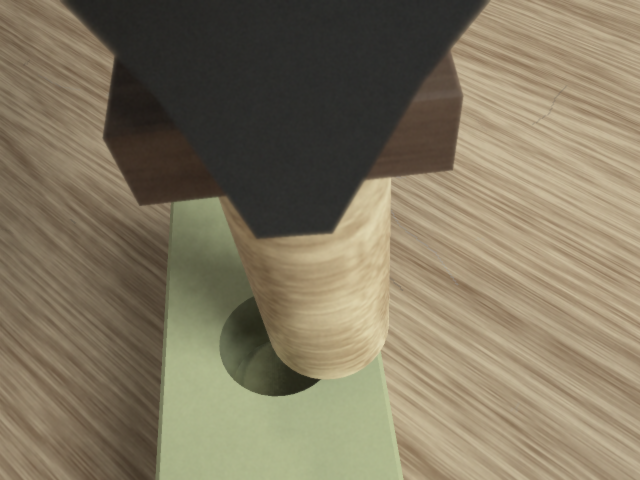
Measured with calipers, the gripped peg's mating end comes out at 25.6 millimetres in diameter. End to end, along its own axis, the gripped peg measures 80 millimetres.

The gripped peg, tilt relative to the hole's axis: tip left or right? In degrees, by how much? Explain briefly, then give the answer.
Tip at (328,321)
30 mm back along its center line: (315,245)
If it were straight, that would be at (326,233)
The difference has a component of 12.1 px left
At about 5.76 px/mm, that's 12.1 / 5.76 = 2.1 mm
Its tail end leans asin(2.1 / 30) = 4° that way, so its tip points right
Final answer: right, 4°

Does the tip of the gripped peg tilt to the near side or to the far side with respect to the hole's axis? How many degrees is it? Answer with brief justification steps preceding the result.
If it were straight, the gripped peg would be seen about 31° from end-on
It's seen about 26° from end-on
Its tail end leans 31 - 26 = 5° to the near side, so its tip points to the far side
Final answer: far side, 5°

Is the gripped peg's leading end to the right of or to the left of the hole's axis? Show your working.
Tip at (328,321), hole at (279,340)
Gap along the axis ≈ 7.4 mm
Pushed straight in, it lands at (328,338)
Its miss has a component of 49.0 px right
Scale that way ≈ 4.54 px/mm
Offset = 49.0 / 4.54 = 10.8 mm
Final answer: right
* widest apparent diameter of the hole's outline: 120 px
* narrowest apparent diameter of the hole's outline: 105 px
